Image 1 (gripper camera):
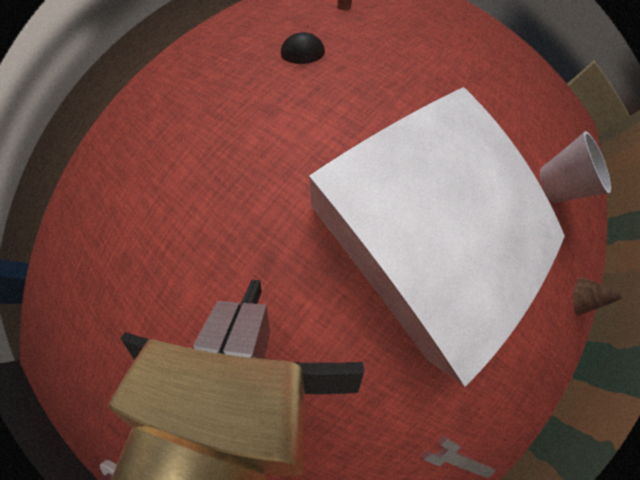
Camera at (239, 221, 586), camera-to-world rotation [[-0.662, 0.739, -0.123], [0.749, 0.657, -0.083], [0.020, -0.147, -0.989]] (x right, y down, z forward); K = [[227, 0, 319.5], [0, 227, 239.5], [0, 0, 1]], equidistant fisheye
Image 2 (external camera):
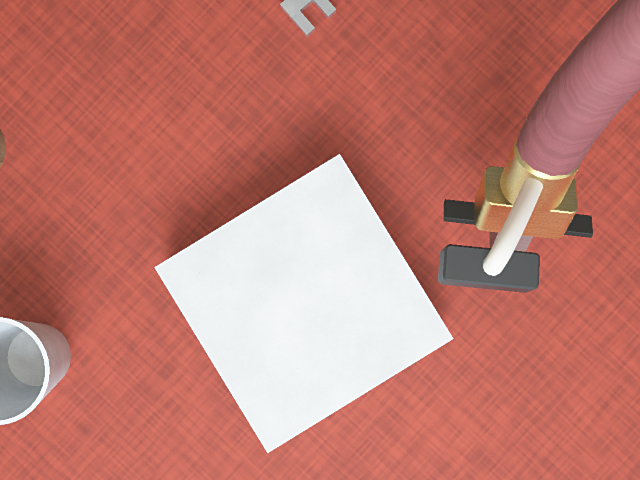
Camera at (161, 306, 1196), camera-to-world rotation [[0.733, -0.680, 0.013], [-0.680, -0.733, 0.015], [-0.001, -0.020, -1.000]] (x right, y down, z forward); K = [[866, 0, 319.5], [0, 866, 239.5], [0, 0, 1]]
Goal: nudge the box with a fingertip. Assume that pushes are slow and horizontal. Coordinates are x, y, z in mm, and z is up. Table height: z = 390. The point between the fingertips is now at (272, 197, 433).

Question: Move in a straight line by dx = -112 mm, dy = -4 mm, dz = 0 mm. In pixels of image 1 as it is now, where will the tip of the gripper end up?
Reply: (357, 168)

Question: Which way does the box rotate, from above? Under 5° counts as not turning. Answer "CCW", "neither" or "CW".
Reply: CW

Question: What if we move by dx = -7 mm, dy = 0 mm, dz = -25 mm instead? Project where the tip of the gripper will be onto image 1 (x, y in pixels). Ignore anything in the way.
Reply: (270, 277)

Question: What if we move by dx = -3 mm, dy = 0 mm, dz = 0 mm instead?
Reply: (259, 282)

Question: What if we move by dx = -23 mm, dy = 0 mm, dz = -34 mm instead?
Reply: (285, 263)

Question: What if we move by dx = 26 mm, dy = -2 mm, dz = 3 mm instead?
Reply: (230, 310)

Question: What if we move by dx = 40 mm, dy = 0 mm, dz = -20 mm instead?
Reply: (231, 320)

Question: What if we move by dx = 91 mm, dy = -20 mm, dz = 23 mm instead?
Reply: (153, 355)
